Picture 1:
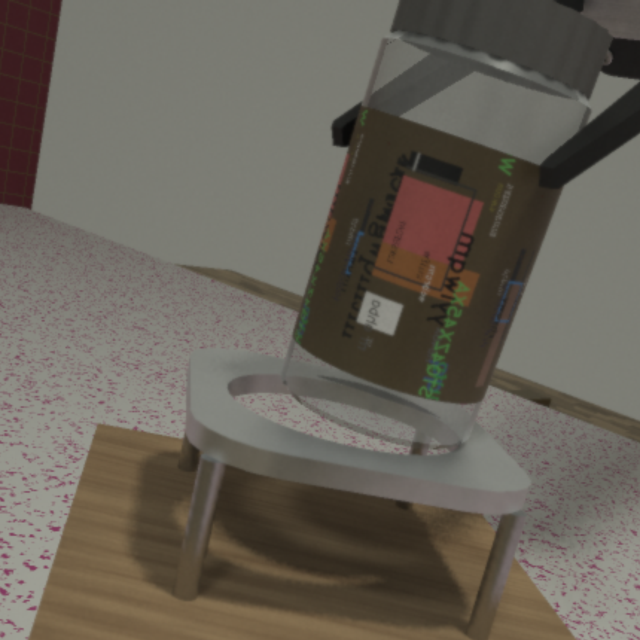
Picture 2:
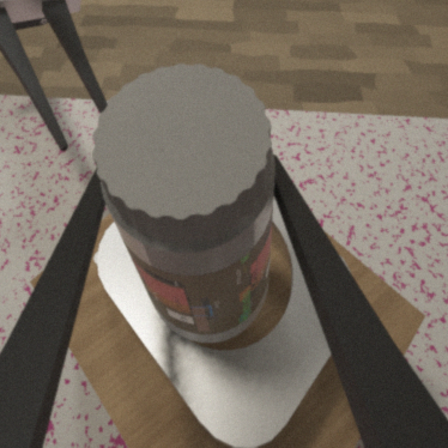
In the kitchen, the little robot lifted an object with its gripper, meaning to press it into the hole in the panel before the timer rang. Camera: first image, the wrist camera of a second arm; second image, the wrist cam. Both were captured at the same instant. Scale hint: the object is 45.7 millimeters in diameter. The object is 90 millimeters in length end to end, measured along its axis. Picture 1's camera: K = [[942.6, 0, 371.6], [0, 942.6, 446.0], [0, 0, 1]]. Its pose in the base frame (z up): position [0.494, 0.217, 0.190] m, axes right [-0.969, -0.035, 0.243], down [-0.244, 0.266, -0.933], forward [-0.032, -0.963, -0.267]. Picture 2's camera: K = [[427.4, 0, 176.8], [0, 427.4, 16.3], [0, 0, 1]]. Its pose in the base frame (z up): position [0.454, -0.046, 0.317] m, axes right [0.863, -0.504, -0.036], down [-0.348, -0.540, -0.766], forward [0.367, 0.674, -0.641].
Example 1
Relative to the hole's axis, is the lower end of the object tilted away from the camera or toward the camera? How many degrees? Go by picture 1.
Away, 2°
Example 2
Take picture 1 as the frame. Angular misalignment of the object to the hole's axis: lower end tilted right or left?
Left
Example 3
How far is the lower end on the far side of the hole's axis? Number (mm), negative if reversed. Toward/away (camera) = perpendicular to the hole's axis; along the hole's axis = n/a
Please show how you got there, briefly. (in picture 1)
Picture 1: lower end at (373, 410), hole at (345, 411)
Picture 2: lower end at (206, 269), hole at (219, 261)
Let g be the gap along the axis, d the offset away from picture 1's camera, and s the offset to the right in picture 1
s ≈ 6.2 mm
In picture 1 it looks 1.8 mm out along the axis: 0.97 g + 0.24 d = 1.8
In picture 2 it looks -3.2 mm out along the axis: 0.35 g - 0.74 d - 0.58 s = -3.2
Solving: g = 1.8 mm, d = 0.3 mm
Final answer: 0.3
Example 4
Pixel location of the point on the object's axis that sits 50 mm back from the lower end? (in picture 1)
(445, 197)
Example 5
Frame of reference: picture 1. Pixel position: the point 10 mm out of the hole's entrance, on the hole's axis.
(355, 370)
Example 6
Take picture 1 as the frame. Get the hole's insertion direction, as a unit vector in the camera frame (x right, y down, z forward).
[-0.24, 0.93, 0.27]
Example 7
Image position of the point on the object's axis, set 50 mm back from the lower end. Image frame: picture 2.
(195, 206)
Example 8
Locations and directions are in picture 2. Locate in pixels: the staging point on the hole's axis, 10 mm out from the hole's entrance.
(220, 251)
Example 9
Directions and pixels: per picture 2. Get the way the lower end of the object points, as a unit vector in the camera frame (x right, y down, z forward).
[0.12, 0.76, 0.64]
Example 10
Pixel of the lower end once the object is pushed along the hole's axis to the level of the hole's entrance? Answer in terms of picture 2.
(206, 271)
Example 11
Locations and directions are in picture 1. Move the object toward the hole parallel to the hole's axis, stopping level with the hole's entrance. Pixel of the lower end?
(371, 417)
